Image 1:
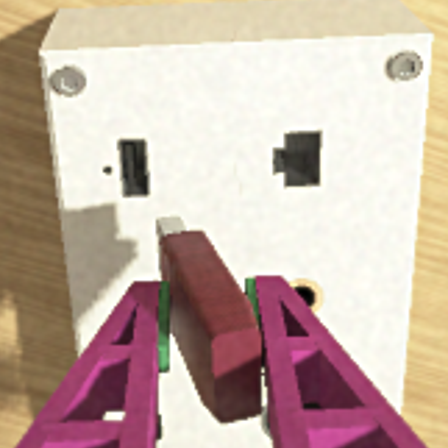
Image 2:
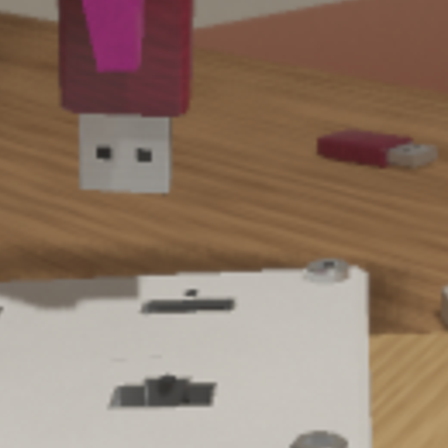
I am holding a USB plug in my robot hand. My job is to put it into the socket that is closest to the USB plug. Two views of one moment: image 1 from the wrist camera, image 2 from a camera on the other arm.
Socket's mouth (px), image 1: (134, 168)
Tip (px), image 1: (169, 246)
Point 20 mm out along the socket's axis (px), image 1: (129, 217)
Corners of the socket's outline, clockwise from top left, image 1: (119, 140), (144, 139), (148, 194), (124, 195)
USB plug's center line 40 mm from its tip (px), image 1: (231, 364)
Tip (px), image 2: (125, 184)
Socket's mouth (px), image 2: (188, 306)
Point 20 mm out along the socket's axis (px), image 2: (178, 168)
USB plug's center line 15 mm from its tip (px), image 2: (126, 81)
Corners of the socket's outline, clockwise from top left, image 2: (147, 302), (233, 299), (230, 310), (143, 313)
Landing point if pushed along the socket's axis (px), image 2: (137, 323)
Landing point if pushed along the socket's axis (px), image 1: (169, 194)

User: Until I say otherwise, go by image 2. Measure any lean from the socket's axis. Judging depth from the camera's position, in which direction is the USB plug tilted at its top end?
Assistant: Toward the camera's position

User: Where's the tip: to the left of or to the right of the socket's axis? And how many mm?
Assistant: Left, 7.3 mm

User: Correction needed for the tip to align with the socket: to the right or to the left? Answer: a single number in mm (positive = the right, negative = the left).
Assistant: 7.3

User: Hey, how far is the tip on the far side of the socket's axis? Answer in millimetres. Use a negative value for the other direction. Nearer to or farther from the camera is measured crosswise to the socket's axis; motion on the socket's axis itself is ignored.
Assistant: -5.8

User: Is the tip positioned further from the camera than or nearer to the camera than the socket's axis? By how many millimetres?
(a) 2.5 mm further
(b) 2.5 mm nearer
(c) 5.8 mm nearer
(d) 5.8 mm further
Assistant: c

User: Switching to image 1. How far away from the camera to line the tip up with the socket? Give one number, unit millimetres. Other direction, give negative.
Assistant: -5.8

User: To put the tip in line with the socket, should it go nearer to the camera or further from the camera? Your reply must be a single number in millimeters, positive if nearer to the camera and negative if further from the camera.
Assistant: 5.8

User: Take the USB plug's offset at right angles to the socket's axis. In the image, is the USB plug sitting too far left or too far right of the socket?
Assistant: Right

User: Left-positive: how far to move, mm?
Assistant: 7.3 mm
